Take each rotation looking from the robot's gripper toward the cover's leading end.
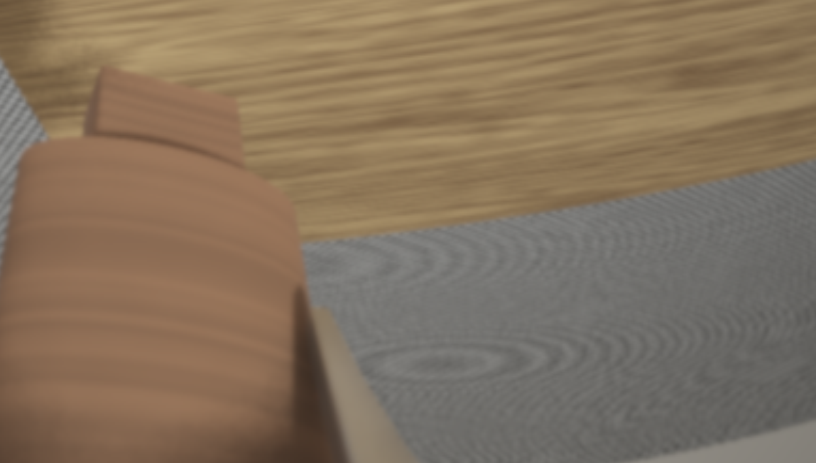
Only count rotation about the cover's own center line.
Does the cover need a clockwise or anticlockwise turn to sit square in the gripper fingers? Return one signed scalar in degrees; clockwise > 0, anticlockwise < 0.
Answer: -17
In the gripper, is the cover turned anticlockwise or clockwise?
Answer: Clockwise
